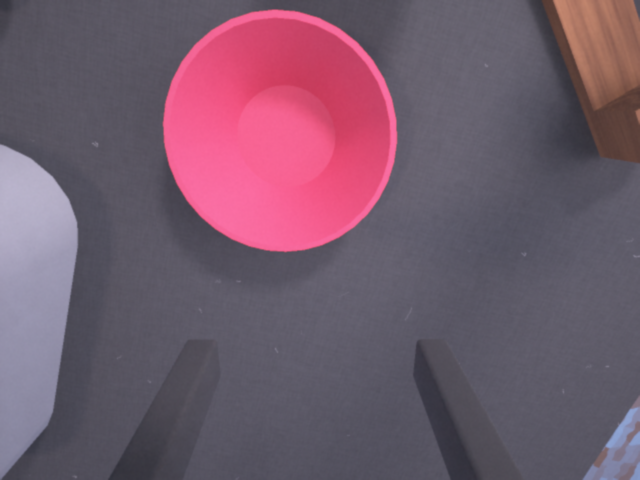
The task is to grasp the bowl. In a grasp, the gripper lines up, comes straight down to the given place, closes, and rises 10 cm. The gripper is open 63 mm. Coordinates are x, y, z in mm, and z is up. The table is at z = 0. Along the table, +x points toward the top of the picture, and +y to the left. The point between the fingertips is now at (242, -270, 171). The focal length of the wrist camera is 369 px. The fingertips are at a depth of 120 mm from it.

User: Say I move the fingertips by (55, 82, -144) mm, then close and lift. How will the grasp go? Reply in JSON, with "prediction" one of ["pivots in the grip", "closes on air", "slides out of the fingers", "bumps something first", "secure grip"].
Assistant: {"prediction": "pivots in the grip"}

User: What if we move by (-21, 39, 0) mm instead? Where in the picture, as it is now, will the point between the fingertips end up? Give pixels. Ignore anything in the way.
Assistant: (204, 410)

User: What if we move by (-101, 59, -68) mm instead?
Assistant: (217, 430)

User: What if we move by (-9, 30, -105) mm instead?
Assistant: (267, 260)

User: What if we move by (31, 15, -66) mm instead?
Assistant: (284, 212)

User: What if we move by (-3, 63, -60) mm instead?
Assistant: (186, 285)

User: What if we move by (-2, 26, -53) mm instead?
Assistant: (260, 289)

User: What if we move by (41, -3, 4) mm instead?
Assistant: (325, 243)

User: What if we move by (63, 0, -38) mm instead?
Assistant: (316, 147)
